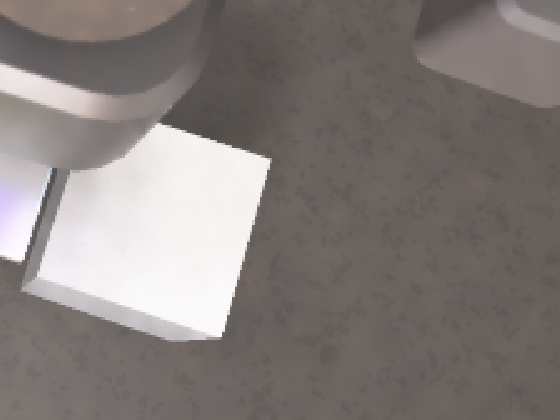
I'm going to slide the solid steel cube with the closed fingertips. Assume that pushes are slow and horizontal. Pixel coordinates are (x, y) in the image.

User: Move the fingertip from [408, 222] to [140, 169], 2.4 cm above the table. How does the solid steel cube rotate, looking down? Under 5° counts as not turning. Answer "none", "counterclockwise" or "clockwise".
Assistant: counterclockwise
